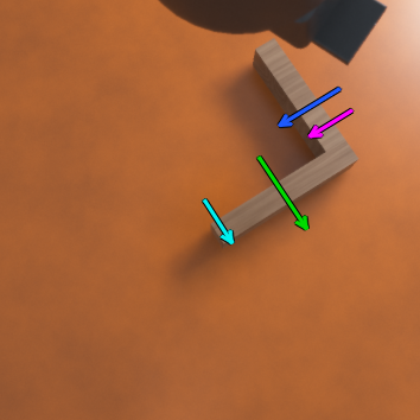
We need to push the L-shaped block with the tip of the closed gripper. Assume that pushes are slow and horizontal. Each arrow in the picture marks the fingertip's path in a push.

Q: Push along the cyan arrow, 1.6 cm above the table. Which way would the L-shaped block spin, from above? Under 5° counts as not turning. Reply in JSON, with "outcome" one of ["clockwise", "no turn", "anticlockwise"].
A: {"outcome": "anticlockwise"}
